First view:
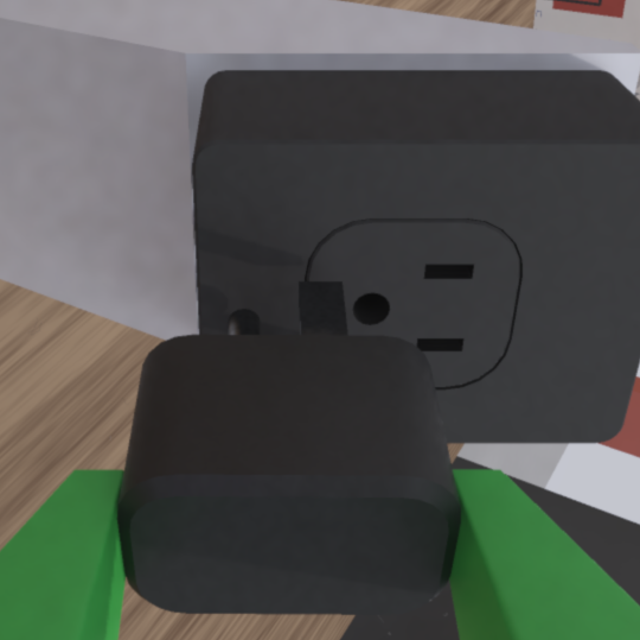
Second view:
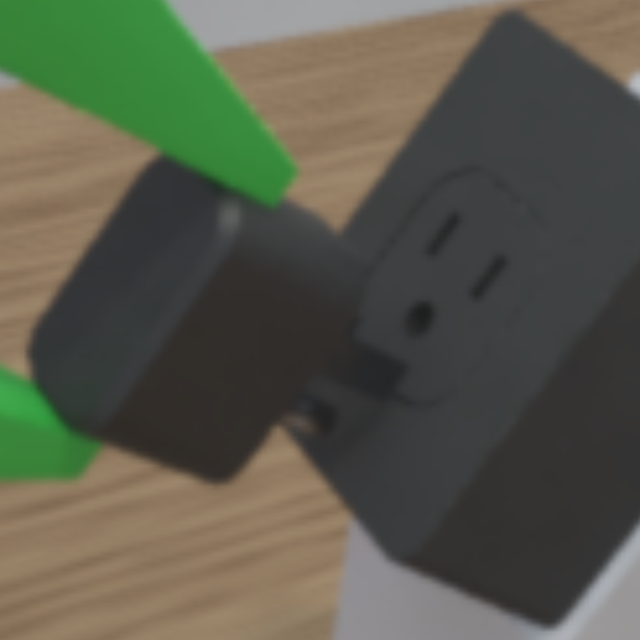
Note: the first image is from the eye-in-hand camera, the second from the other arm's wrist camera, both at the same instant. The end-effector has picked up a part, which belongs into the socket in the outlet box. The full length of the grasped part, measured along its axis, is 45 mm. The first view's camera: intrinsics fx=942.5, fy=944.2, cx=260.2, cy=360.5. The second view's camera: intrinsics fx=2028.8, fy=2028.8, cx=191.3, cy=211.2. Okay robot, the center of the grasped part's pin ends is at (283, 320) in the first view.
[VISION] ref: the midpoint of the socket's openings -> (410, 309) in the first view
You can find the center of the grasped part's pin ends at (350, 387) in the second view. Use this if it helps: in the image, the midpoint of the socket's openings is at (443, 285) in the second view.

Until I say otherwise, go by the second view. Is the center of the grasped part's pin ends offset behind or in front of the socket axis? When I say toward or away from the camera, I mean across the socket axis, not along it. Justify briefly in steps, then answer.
The second view: tip at (350, 387), socket at (443, 285)
The first view: tip at (283, 320), socket at (410, 309)
Let g be the gap along the axis, d the offset away from the second view's camera, and s the offset downward in the second view
s ≈ 18.7 mm
In the second view it looks 4.1 mm out along the axis: 0.74 g + 0.67 d - 0.03 s = 4.1
In the first view it looks -3.2 mm out along the axis: 0.52 g - 0.85 d - 0.08 s = -3.2
Solving: g = 2.9 mm, d = 3.8 mm
Final answer: behind

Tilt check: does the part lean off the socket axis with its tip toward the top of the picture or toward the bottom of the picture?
up

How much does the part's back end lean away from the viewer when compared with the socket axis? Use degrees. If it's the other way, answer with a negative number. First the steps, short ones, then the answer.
Tip at (350, 387)
30 mm back along its center line: (203, 321)
If it were straight, that would be at (196, 310)
The difference has a component of 10.9 px toward the viewer
At about 4.51 px/mm, that's 10.9 / 4.51 = 2.4 mm
Its back end leans asin(2.4 / 30) = 5° that way, so its tip points away from the viewer
Final answer: -5
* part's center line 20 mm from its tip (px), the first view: (285, 409)
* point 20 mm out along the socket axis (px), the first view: (430, 385)
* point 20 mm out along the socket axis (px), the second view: (346, 230)
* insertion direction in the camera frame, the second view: [0.72, 0.39, 0.57]
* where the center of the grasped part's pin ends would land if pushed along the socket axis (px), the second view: (364, 394)
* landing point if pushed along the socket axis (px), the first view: (283, 310)
